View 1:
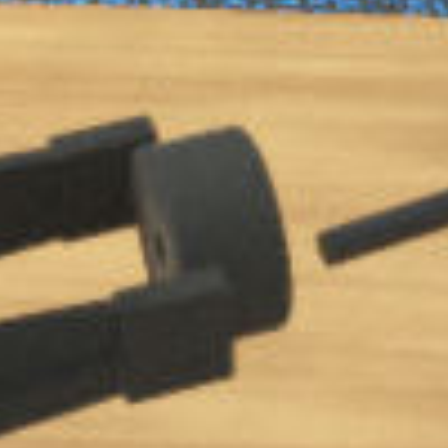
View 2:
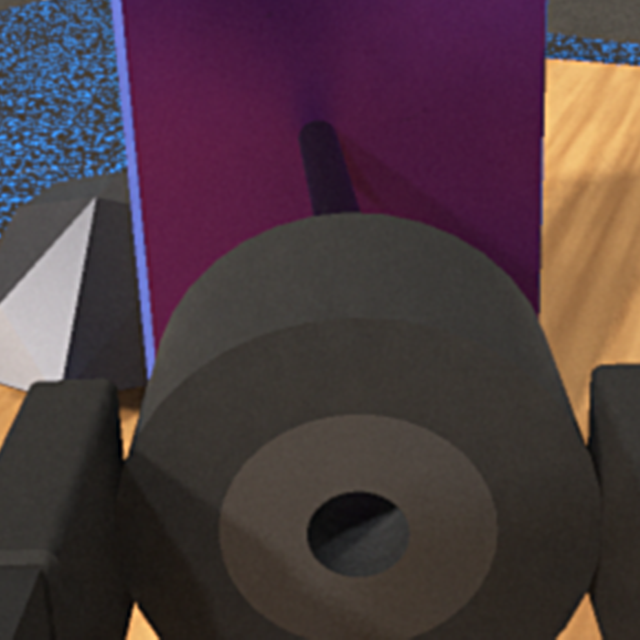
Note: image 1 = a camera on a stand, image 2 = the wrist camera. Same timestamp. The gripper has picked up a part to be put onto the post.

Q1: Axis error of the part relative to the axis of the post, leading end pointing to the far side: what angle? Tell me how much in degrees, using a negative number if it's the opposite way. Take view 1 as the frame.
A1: -4

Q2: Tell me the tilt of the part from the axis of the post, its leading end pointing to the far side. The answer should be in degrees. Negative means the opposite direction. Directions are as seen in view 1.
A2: -4

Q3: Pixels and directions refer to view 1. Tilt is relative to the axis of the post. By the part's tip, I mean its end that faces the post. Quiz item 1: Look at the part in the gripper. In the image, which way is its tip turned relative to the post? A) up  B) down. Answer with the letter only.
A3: B

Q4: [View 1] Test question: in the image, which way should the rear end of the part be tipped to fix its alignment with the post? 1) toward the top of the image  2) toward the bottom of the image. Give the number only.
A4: 2

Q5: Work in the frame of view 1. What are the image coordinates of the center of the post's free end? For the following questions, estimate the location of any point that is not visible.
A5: [323, 250]

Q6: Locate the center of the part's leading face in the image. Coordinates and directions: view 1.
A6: [261, 225]

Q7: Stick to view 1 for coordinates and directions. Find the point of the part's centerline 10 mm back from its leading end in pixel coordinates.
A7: [200, 240]

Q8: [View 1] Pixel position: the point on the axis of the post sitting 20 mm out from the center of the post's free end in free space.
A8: [207, 288]

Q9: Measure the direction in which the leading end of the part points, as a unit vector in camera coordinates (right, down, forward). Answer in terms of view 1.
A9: [0.94, -0.17, 0.28]

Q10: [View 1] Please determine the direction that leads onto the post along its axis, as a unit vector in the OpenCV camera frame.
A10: [0.91, -0.21, 0.36]

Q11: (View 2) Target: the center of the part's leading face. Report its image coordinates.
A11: [353, 391]

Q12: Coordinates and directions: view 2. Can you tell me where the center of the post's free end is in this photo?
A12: [380, 388]

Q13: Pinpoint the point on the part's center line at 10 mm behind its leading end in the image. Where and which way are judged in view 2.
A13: [356, 470]

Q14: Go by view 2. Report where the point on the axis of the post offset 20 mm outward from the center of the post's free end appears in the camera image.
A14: [419, 543]

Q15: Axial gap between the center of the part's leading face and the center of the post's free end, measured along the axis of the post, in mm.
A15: 9.0 mm

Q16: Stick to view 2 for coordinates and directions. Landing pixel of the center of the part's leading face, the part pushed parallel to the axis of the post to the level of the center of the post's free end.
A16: [341, 334]

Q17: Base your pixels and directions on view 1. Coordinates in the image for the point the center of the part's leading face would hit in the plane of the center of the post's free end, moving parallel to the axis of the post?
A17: [313, 208]
